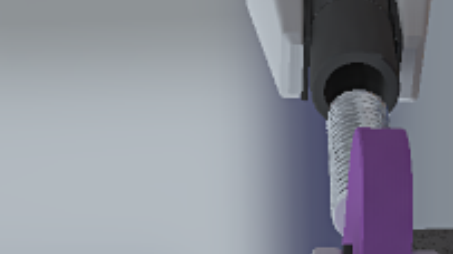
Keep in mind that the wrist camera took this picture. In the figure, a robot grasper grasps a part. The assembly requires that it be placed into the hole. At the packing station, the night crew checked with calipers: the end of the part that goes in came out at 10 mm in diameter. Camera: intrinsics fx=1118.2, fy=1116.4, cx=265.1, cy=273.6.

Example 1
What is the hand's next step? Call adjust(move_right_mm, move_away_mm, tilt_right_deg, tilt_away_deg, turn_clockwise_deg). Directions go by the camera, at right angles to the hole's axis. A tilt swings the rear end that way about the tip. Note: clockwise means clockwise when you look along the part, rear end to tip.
adjust(0.0, 0.0, 0, 0, 0)
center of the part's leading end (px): (357, 115)
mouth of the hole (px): (355, 90)
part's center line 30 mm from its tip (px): (367, 224)
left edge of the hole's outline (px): (323, 94)
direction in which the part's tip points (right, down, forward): [0.02, -0.62, 0.79]
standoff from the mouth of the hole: 8 mm
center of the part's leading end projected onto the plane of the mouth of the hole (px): (355, 90)
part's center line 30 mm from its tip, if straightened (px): (367, 224)
